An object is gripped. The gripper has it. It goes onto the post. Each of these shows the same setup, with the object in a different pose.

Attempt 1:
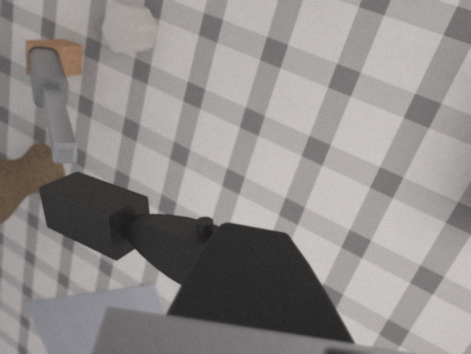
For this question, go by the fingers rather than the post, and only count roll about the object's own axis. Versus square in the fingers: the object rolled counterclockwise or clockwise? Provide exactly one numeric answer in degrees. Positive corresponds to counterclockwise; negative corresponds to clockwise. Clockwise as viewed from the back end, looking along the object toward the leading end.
1.2
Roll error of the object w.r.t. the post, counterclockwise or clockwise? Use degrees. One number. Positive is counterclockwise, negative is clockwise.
8.9
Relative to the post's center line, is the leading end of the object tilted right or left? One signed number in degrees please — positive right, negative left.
-32.0
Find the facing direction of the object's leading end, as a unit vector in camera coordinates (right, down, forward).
[-0.83, -0.24, 0.50]
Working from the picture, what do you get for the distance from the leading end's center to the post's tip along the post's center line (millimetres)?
22.0 mm

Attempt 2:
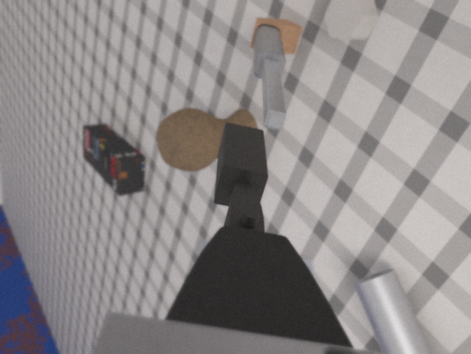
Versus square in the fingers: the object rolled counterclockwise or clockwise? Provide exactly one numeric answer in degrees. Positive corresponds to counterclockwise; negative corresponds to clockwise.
0.0
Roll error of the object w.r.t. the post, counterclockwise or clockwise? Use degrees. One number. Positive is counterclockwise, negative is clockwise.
0.0
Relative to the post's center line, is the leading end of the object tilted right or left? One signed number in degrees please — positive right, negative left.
-1.5
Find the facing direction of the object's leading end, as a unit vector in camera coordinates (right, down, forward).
[0.00, -0.53, 0.85]
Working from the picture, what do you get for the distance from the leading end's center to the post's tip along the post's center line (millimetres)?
19.8 mm

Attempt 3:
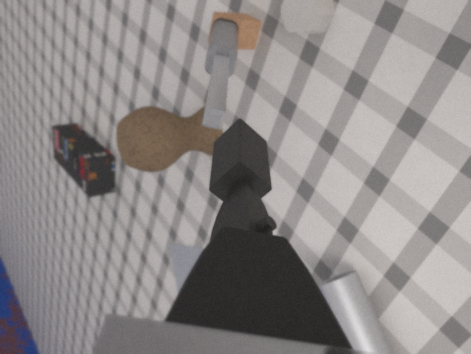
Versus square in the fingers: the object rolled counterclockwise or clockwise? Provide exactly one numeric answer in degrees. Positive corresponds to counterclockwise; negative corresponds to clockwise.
-31.0
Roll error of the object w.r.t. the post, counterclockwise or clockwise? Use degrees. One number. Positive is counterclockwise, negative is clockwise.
-31.0
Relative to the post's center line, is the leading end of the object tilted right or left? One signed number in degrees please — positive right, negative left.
-0.1
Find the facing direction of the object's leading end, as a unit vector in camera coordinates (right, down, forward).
[0.00, -0.54, 0.84]
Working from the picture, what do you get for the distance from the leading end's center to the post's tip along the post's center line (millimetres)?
12.0 mm
